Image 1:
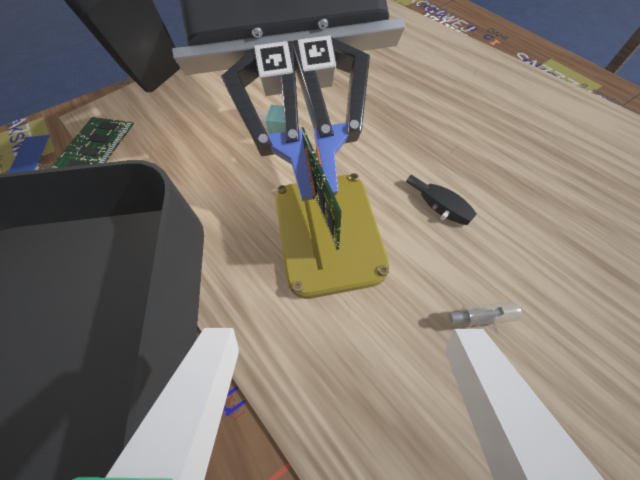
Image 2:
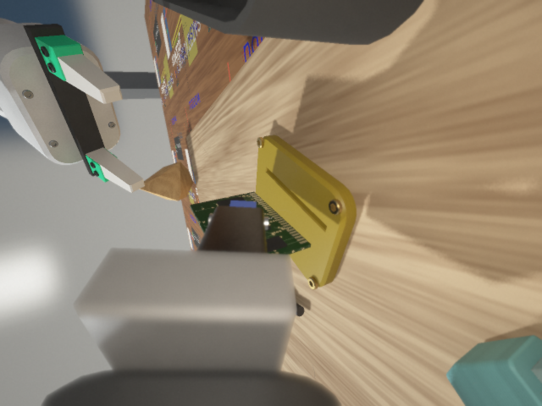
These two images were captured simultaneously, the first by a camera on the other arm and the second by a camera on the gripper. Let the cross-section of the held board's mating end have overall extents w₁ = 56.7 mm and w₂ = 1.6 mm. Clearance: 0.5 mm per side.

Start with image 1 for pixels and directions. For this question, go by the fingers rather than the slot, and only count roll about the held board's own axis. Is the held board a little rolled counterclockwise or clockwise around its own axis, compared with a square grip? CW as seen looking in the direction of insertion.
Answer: Counterclockwise

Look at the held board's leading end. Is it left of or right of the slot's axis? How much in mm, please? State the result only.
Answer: 6.7 mm right

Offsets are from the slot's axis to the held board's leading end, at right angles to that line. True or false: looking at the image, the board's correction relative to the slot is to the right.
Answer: False

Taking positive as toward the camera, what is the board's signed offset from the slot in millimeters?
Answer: -5.3 mm

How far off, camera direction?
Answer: 5.3 mm too far from the camera.

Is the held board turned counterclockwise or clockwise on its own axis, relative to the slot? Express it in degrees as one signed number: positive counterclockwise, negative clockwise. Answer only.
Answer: 8
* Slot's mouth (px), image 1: (311, 226)
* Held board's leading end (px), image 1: (321, 209)
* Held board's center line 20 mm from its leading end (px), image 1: (320, 188)
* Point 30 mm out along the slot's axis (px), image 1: (308, 196)
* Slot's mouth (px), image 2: (291, 194)
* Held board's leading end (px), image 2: (277, 214)
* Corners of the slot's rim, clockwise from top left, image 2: (266, 167), (326, 226), (324, 230), (266, 171)
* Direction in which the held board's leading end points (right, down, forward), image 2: [0.88, -0.21, 0.43]
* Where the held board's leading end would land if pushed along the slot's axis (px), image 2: (293, 210)
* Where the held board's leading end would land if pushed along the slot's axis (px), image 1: (321, 218)

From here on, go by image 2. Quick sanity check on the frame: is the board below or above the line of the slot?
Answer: Below

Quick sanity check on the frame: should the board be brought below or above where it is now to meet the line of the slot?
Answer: Above

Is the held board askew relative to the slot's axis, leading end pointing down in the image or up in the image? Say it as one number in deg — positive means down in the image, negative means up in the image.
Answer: 0
